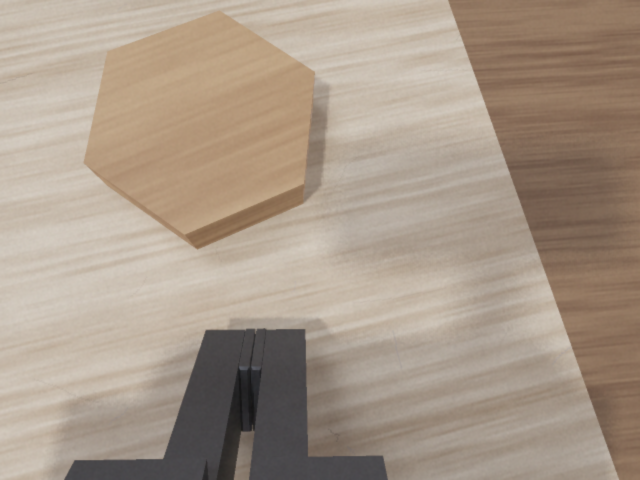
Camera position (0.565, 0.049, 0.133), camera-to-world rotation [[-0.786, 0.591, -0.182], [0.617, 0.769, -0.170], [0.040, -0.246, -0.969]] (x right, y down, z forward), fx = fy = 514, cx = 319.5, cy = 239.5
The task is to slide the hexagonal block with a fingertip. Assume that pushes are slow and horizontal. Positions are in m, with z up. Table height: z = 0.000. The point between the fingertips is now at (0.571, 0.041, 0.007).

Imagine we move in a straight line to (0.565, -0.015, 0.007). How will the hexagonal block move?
It slides, and turns clockwise by about 30° (seen from above).

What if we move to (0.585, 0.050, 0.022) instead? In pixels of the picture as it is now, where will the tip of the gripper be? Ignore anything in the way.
(223, 436)

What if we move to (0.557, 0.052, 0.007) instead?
(333, 360)

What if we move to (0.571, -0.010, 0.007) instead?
(139, 198)

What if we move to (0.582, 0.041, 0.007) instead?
(219, 387)

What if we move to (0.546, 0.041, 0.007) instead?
(339, 293)
